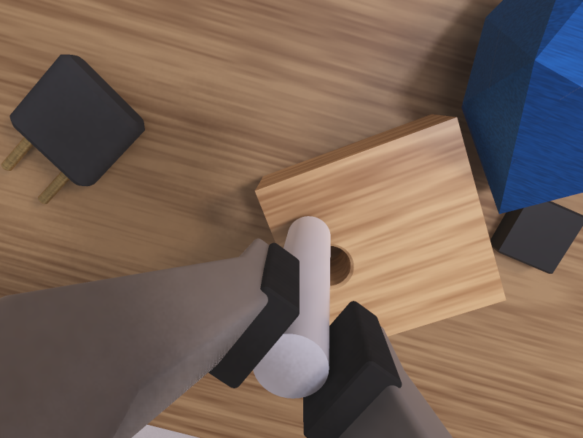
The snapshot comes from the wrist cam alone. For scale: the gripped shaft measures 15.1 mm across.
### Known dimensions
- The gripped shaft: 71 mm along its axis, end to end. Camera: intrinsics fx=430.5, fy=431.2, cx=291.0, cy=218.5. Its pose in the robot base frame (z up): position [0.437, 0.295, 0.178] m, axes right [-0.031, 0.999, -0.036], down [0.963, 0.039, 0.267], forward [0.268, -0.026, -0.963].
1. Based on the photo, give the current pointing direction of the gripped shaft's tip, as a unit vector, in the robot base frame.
[-0.06, 0.05, -1.00]

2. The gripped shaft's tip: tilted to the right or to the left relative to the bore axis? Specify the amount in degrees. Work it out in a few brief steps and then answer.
Tip at (309, 236)
50 mm back along its center line: (298, 310)
If it were straight, that would be at (309, 300)
The difference has a component of 12.2 px to the left
At about 4.12 px/mm, that's 12.2 / 4.12 = 3.0 mm
Its tail end leans asin(3.0 / 50) = 3° that way, so its tip points to the right
Answer: 3° right

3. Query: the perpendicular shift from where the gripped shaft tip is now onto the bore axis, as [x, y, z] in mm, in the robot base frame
[12.4, 8.0, 0.0]

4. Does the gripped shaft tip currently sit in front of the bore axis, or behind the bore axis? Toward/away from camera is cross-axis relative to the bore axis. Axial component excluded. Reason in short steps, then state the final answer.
Tip at (309, 236), bore at (329, 267)
Gap along the axis ≈ 3.1 mm
Pushed straight in, it lands at (309, 233)
Its miss has a component of 34.7 px toward the viewer
Scale that way ≈ 2.6 px/mm
Offset = 34.7 / 2.6 = 13.3 mm
Answer: in front

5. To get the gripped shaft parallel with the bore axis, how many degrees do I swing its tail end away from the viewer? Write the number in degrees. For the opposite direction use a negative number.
-3

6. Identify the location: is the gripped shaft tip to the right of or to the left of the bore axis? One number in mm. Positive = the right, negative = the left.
-6.4

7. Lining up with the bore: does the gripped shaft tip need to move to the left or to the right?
right

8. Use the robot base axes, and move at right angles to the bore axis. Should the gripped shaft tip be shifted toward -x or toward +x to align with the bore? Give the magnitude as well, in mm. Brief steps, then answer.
Move to the right ≈ 6.4 mm, along [-0.12, 0.99, 0.00]
Move away from the viewer ≈ 13.3 mm, along [0.99, 0.12, 0.00]
x: 6.4 × -0.12 + 13.3 × 0.99 = 12.4 mm
Answer: 12.4 mm +x
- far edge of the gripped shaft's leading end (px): (310, 256)
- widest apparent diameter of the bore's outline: 43 px
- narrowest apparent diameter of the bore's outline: 40 px
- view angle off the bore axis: 22°
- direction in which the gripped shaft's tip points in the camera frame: [0.09, -0.32, 0.94]
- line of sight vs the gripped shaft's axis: 21°
